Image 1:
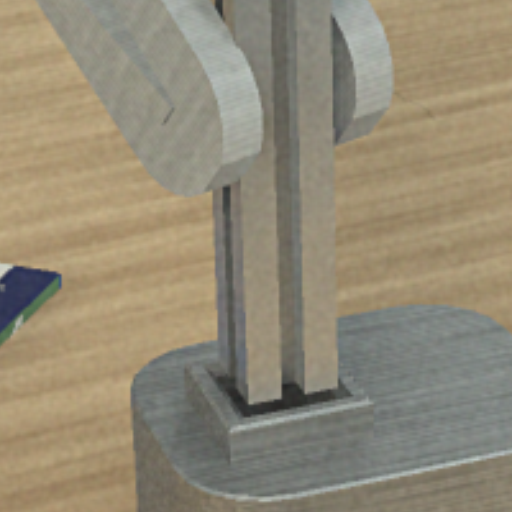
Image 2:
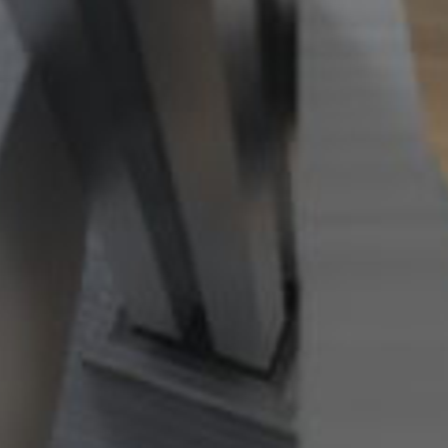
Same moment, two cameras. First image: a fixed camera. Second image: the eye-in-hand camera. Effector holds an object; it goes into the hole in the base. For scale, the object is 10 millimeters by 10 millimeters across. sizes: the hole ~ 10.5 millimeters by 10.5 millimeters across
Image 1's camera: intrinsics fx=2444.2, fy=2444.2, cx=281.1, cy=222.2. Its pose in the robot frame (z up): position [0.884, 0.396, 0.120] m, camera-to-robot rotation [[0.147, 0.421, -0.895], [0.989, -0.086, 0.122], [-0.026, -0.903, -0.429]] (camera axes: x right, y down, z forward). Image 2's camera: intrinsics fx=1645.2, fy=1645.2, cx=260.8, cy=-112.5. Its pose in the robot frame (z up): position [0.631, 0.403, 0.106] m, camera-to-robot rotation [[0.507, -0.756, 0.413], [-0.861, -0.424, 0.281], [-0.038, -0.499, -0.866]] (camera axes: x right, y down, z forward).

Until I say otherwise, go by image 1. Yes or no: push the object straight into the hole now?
Yes. It's lined up and straight, so guide it straight in.

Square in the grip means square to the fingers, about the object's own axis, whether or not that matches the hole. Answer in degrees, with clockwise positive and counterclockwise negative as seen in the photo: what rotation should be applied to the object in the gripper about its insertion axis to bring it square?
-20°

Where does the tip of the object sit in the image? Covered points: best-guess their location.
(277, 374)

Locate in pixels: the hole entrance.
(276, 380)

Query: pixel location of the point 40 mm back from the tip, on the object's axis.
(267, 24)

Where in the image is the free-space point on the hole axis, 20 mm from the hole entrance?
(271, 211)

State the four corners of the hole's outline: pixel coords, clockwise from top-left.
(215, 367), (306, 349), (339, 393), (246, 411)

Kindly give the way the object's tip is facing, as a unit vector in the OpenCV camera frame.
[0.03, 0.90, 0.43]

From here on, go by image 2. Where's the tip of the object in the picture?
(224, 278)

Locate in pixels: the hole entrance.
(225, 283)

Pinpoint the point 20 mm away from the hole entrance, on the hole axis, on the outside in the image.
(206, 186)

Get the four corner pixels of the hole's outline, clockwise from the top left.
(182, 192), (319, 238), (270, 380), (128, 329)

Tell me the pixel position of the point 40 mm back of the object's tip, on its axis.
(176, 38)

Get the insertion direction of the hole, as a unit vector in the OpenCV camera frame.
[0.04, 0.50, 0.87]

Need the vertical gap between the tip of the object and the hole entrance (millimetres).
0.7 mm

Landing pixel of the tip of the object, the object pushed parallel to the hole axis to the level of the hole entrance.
(224, 281)

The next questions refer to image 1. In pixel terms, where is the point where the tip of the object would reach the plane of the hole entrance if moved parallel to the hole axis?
(278, 380)

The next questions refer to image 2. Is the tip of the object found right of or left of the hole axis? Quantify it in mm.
0.0 mm
